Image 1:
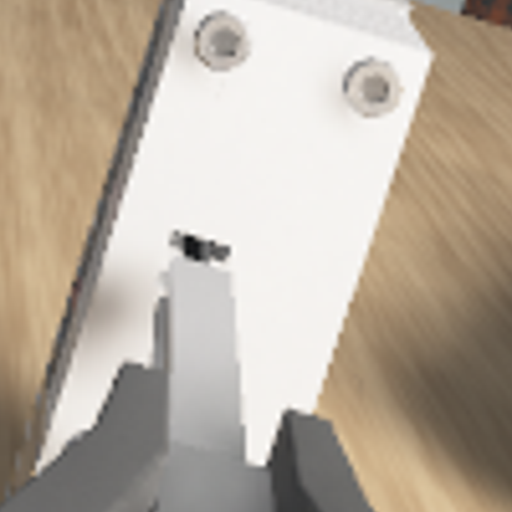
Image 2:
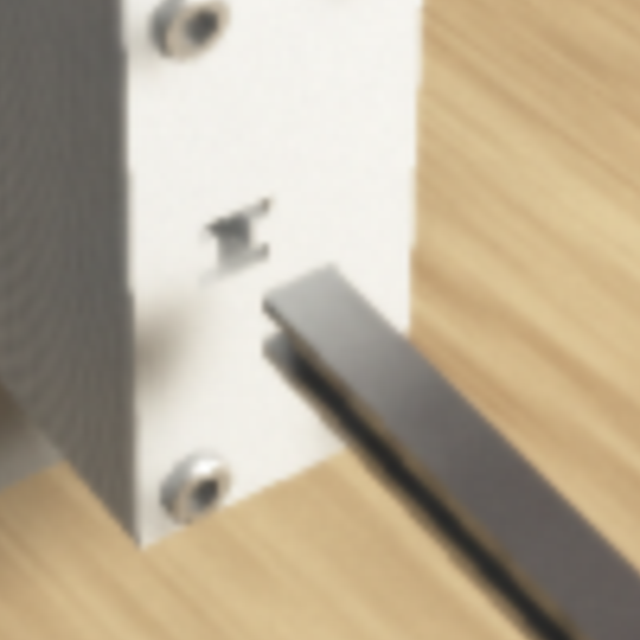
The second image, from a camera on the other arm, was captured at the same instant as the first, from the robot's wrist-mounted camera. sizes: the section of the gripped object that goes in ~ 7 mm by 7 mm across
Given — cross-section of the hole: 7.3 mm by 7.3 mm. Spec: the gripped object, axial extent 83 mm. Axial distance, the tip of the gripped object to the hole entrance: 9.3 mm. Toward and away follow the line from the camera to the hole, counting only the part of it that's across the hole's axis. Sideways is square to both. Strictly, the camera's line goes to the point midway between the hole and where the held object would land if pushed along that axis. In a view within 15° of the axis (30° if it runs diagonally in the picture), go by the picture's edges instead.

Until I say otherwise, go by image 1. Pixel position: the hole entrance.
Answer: (193, 267)
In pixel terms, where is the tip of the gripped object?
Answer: (193, 291)
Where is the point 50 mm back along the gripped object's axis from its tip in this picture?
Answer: (195, 465)
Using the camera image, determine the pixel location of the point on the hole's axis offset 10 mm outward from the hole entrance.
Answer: (193, 293)
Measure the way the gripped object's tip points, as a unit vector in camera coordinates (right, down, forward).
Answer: [-0.01, -0.14, 0.99]
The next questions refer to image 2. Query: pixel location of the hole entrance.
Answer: (234, 244)
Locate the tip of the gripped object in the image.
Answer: (296, 308)
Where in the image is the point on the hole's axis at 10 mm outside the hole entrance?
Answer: (301, 313)
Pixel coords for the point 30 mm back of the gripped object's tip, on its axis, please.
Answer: (518, 539)
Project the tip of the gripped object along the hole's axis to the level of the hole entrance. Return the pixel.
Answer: (234, 244)
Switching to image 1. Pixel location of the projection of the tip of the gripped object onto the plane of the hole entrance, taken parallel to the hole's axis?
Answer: (192, 267)
